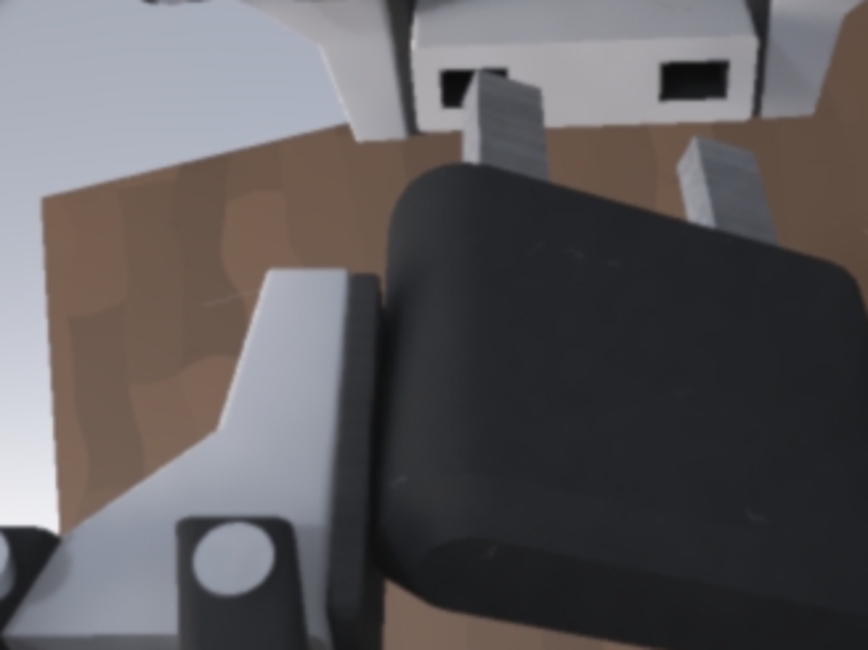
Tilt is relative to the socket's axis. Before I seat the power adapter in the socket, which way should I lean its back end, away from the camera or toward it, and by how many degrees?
Toward the camera, by 2 degrees.
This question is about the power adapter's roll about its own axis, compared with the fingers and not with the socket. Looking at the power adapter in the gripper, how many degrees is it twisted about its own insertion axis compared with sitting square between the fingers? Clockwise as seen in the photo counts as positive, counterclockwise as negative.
19°
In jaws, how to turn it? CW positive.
-19°
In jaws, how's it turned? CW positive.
+19°
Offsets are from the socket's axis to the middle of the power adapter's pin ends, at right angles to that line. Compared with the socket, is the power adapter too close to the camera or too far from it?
Too close
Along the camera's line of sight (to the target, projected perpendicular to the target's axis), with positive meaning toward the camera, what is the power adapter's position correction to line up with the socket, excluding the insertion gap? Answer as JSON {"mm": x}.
{"mm": -0.9}
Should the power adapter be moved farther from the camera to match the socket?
Yes
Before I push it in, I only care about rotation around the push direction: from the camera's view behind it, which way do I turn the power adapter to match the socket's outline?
Counterclockwise
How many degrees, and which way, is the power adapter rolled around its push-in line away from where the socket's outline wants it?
23° clockwise.
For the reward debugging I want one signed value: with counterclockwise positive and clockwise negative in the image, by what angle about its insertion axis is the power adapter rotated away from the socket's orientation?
-23°
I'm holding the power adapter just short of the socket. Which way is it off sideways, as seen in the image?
Right.
